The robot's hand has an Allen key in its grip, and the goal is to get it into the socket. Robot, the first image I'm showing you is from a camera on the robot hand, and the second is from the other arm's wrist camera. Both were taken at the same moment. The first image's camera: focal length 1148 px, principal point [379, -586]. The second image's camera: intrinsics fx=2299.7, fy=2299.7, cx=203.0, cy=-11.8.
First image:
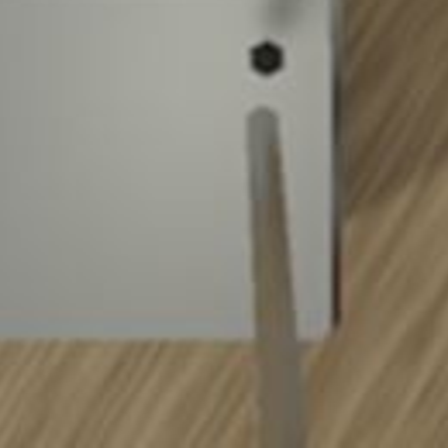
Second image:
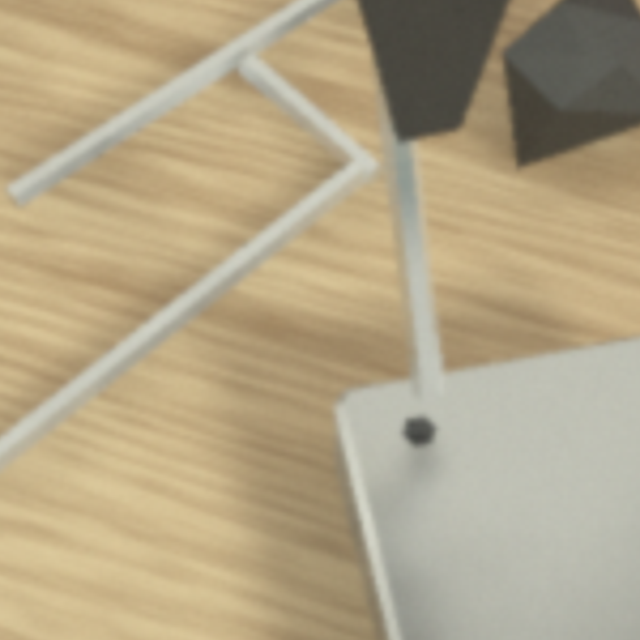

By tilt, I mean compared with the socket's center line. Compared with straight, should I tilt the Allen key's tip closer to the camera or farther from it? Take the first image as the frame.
Closer to the camera.
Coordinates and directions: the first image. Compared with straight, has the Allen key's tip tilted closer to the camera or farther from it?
Farther from the camera.
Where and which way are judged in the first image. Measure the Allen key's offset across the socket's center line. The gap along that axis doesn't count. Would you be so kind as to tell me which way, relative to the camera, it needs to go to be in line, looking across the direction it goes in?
Toward the camera
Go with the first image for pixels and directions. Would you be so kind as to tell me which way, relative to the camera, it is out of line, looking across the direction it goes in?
Away from the camera
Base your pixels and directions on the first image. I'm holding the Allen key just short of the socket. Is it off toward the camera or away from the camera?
It's off away from the camera.
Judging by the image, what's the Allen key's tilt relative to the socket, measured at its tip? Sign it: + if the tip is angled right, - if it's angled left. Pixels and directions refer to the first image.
-7°
